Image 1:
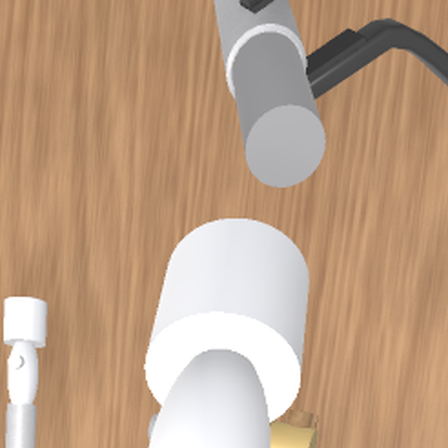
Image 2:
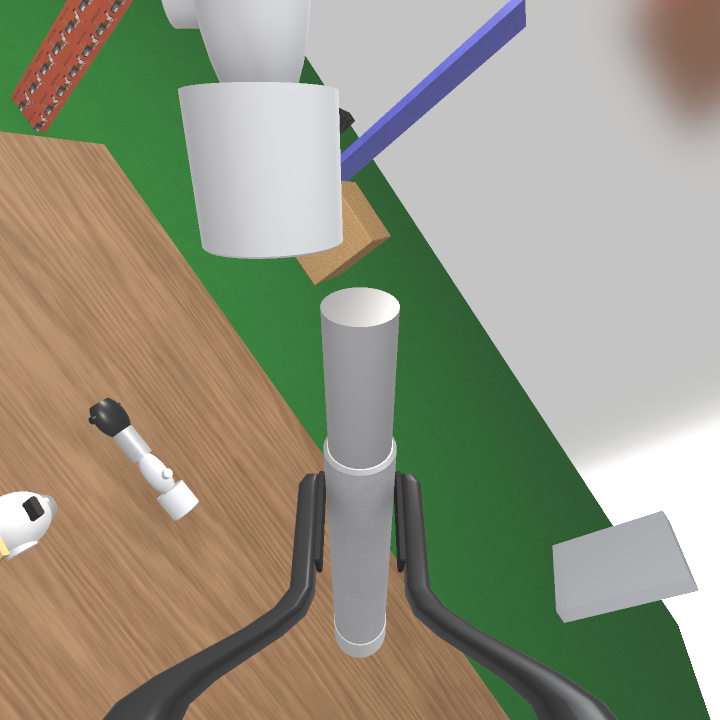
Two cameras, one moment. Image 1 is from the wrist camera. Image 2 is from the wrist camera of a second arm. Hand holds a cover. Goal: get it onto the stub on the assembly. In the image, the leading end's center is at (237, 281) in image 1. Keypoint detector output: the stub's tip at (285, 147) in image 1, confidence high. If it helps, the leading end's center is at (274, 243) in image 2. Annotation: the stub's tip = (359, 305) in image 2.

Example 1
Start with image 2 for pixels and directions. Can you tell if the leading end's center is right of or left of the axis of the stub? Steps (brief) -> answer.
Leading end at (274, 243), stub at (359, 305)
Gap along the axis ≈ 3.3 mm
Pushed straight on, it lands at (276, 264)
Its miss has a component of 80.2 px left
Scale that way ≈ 7.05 px/mm
Offset = 80.2 / 7.05 = 11.4 mm
Final answer: Left
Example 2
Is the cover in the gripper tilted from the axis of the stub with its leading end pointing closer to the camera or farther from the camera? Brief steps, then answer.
If it were straight, the cover would be seen about 68° from end-on
It's seen about 79° from end-on
Its tail end leans 79 - 68 = 11° farther from the camera, so its leading end points closer to the camera
Final answer: Closer
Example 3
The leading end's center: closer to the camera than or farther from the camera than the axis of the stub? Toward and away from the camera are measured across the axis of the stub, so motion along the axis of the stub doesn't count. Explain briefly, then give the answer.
Image 2: leading end at (274, 243), stub at (359, 305)
Image 1: leading end at (237, 281), stub at (285, 147)
Let g be the gap along the axis, d the offset away from image 2's camera, and s the offset to the right in image 2
s ≈ -11.4 mm
In image 2 it looks 9.2 mm out along the axis: 0.87 g + 0.49 d + 0.05 s = 9.2
In image 1 it looks -10.9 mm across the axis (right is positive): -0.97 d - 0.24 s = -10.9
Solving: g = 3.3 mm, d = 14.1 mm
Final answer: Farther
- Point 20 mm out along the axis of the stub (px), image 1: (303, 224)
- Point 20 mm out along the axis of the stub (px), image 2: (359, 140)
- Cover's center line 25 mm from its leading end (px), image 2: (256, 43)
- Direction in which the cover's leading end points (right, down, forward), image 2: [0.01, 0.91, 0.42]
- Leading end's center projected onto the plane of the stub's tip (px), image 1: (235, 269)
